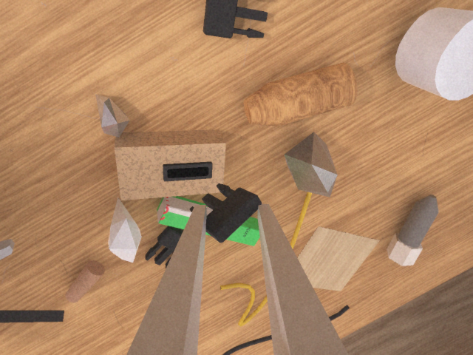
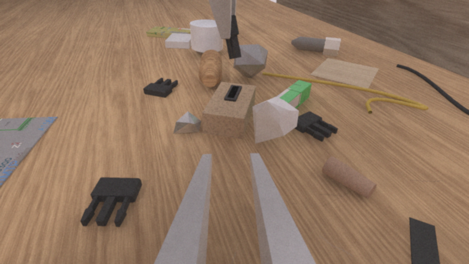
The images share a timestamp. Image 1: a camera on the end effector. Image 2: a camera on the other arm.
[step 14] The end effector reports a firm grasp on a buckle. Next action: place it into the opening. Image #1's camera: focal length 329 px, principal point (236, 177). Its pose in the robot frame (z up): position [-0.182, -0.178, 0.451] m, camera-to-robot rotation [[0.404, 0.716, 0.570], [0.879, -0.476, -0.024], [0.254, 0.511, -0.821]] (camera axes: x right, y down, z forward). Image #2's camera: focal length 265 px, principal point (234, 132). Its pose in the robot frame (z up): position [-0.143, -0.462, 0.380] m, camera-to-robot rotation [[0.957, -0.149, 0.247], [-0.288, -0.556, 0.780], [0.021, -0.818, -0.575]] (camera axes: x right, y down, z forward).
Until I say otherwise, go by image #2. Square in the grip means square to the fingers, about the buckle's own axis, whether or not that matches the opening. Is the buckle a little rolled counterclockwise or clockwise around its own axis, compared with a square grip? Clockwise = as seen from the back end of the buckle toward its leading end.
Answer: Counterclockwise
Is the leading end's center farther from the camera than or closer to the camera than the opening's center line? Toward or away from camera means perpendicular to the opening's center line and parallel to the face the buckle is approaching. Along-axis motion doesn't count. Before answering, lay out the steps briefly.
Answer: Image #2: leading end at (235, 58), opening at (233, 91)
Image #1: leading end at (206, 199), opening at (188, 172)
Let g be the gap along the axis, d the offset away from image #2's camera, and s the offset to the right in image #2
s ≈ 1.1 mm
In image #2 it looks 34.3 mm out along the axis: 0.89 g + 0.45 d = 34.3
In image #1 it looks 6.9 mm across the axis (right is positive): 1.0 d - 0.02 s = 6.9
Solving: g = 35.0 mm, d = 6.9 mm
Answer: Farther
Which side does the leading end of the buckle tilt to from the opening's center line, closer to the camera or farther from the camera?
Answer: Closer
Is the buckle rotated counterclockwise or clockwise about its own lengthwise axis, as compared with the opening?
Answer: Counterclockwise
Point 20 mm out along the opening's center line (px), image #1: (192, 187)
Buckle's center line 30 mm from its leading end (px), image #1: (230, 213)
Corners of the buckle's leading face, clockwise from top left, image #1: (189, 209), (219, 182), (223, 189), (194, 215)
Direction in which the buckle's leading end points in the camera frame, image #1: [-0.51, -0.21, 0.83]
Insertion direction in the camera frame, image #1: [-0.25, -0.51, 0.82]
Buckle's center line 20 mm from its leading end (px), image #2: (231, 38)
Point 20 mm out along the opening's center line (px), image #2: (233, 74)
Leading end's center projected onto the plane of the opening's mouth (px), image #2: (234, 89)
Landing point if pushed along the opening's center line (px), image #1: (198, 171)
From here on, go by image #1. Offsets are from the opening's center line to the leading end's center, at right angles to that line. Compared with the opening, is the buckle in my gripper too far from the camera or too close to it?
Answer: It's too far from the camera.
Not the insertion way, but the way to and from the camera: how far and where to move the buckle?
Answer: 1.5 mm closer to the camera
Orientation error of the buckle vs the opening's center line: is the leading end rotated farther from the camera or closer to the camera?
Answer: Farther
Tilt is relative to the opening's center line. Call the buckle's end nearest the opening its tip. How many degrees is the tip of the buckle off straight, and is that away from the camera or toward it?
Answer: 13°, away from the camera
